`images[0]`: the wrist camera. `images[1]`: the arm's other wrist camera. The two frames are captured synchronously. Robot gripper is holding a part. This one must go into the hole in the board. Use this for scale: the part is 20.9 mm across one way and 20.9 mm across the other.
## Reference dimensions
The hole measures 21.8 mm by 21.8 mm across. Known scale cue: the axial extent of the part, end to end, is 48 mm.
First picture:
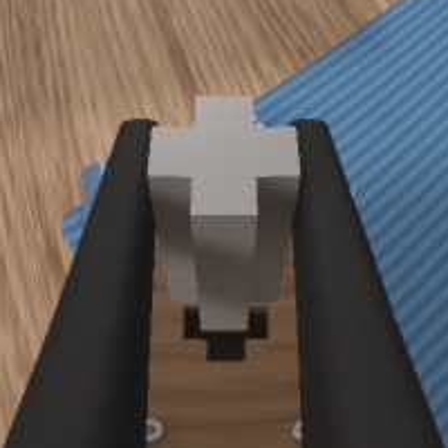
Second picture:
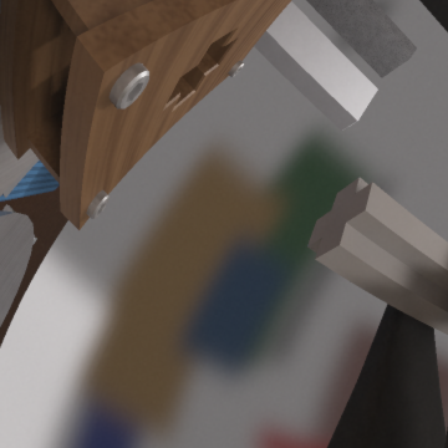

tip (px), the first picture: [223, 283]
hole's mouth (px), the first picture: [226, 323]
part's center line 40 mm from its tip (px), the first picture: [223, 182]
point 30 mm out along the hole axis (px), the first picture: [227, 280]
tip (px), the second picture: [338, 215]
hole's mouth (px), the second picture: [202, 70]
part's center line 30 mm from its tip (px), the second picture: [427, 278]
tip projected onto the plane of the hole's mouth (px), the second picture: [186, 81]
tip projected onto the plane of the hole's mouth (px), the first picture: [223, 344]
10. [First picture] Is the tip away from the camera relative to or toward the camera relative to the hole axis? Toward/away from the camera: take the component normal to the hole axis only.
toward
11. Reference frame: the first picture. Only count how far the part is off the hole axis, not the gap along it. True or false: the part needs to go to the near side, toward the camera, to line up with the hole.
False
